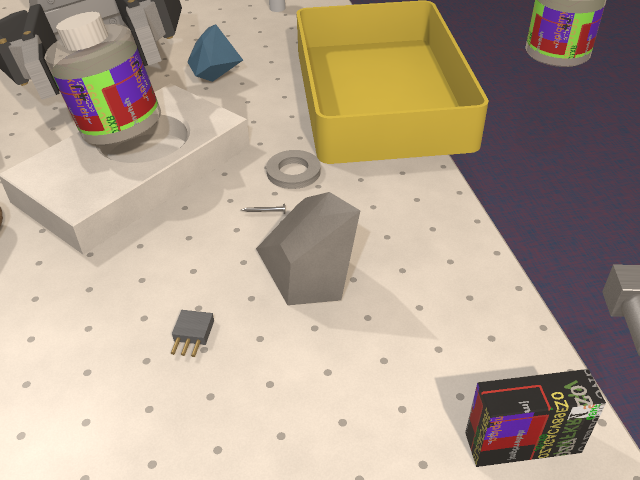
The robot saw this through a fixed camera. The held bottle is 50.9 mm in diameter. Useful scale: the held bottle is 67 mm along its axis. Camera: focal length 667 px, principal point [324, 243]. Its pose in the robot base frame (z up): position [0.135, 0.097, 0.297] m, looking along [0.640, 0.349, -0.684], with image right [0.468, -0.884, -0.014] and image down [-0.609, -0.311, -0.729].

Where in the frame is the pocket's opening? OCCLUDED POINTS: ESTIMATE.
[143, 135]
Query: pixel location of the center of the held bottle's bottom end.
[122, 125]
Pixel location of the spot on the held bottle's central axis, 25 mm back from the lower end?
[107, 89]
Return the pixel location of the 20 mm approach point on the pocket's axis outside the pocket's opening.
[136, 107]
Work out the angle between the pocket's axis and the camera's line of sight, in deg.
57.6
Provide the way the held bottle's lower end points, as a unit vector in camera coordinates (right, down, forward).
[0.19, 0.77, 0.62]
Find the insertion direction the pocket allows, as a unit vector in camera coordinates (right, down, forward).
[0.01, 0.73, 0.68]
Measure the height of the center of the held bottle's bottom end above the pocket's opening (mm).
7
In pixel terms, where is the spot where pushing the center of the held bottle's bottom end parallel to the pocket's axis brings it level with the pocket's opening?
[125, 134]
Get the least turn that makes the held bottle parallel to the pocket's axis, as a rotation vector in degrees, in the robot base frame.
[11, 1, 0]
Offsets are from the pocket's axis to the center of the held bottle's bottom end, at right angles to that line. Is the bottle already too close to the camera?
No
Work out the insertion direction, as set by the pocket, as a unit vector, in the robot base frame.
[0.00, 0.00, -1.00]
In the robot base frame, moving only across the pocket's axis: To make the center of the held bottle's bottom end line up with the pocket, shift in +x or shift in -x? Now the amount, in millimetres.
5 mm +x
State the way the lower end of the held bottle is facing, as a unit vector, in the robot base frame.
[0.01, -0.19, -0.98]
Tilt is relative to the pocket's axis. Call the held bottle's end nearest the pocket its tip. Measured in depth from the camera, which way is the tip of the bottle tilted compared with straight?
Toward the camera
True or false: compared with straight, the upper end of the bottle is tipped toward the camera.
False
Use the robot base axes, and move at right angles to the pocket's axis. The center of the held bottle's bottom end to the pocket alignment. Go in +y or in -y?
-y
